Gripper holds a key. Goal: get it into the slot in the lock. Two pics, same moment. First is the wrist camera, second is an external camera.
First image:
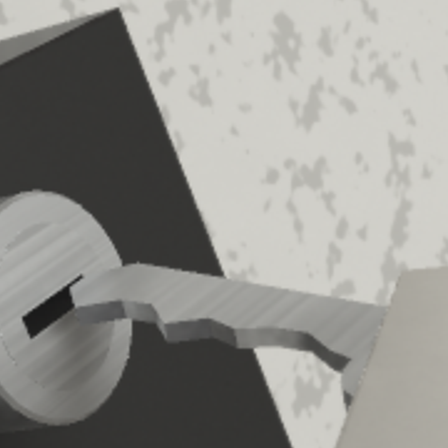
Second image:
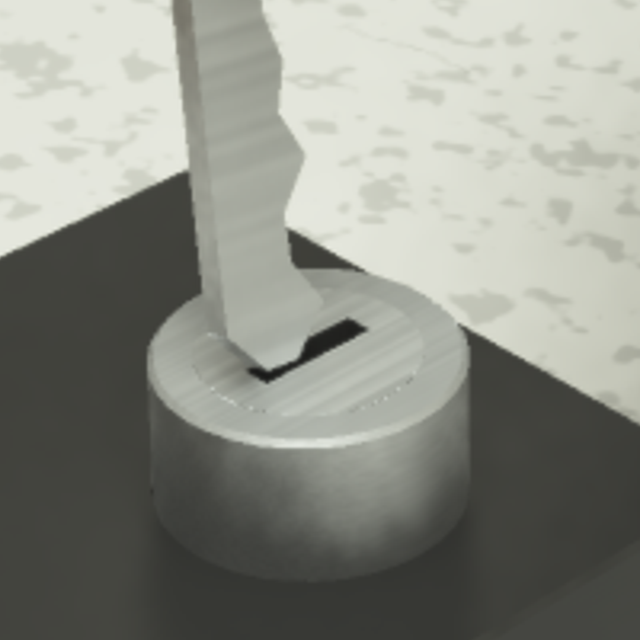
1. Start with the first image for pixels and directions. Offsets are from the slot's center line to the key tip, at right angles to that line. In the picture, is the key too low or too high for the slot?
It's too high in the picture.
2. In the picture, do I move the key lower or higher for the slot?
Move it lower in the picture.
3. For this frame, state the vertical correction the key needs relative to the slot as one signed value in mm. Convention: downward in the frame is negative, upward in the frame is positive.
-1.0 mm
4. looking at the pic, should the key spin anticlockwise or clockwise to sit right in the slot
clockwise
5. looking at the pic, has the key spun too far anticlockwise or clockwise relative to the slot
anticlockwise
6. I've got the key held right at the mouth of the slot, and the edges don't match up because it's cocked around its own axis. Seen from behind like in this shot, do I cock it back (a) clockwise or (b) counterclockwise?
a
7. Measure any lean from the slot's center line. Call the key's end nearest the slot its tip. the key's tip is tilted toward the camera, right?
no
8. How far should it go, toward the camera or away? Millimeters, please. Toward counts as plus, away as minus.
+2.8 mm
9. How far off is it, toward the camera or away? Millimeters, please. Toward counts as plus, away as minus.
-2.8 mm
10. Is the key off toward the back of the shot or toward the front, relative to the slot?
Toward the back
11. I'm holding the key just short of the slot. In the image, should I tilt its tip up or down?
Down
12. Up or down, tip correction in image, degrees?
Down 16°
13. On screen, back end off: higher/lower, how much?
Lower, 16°
